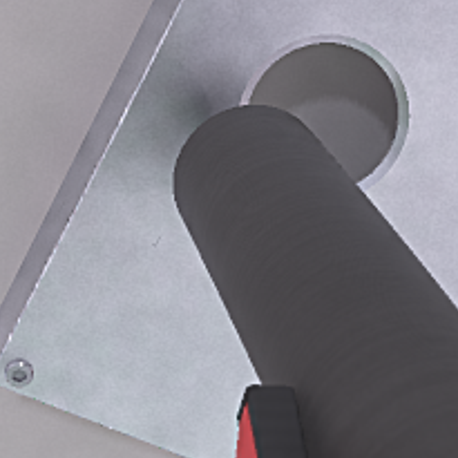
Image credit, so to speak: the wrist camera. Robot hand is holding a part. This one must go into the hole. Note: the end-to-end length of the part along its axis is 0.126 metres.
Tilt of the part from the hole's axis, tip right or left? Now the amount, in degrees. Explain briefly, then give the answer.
Tip at [247, 176]
50 mm back along its center line: [320, 288]
If it were straight, that would be at [311, 291]
The difference has a component of 9.0 px right
At about 5.91 px/mm, that's 9.0 / 5.91 = 1.5 mm
Its back end leans asin(1.5 / 50) = 2° that way, so its tip points left
Final answer: 2 deg left
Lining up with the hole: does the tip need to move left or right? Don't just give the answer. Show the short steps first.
Tip at [247, 176], hole at [324, 121]
Gap along the axis ≈ 17.6 mm
Pushed straight in, it lands at [230, 145]
Its miss has a component of 91.0 px left
Scale that way ≈ 4.63 px/mm
Offset = 91.0 / 4.63 = 19.7 mm
Final answer: right
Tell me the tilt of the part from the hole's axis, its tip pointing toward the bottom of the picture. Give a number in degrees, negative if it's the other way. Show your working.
Tip at [247, 176]
50 mm back along its center line: [320, 288]
If it were straight, that would be at [311, 291]
The difference has a component of 3.4 px toward the top of the picture
At about 5.69 px/mm, that's 3.4 / 5.69 = 0.6 mm
Its back end leans asin(0.6 / 50) = 1° that way, so its tip points toward the bottom of the picture
Final answer: 1
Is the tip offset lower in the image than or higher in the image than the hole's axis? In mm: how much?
6.8 mm lower
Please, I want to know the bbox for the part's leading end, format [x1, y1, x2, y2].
[181, 111, 312, 238]
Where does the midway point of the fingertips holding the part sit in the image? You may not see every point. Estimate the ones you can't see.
[395, 406]
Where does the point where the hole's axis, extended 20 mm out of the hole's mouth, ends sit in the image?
[351, 155]
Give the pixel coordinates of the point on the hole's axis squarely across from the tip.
[348, 150]
